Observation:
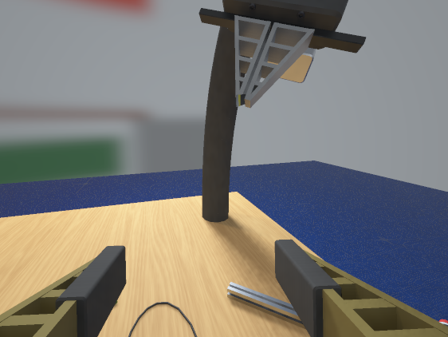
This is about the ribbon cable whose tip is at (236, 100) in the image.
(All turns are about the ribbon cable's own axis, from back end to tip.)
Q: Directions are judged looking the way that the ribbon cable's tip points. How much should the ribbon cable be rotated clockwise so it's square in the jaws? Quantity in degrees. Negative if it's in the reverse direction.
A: -20
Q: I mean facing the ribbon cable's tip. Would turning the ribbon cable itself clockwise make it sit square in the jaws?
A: Yes
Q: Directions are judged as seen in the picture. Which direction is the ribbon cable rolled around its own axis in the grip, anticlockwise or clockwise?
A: Anticlockwise
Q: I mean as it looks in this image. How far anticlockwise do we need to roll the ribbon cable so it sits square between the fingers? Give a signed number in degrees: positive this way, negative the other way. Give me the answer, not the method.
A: -20
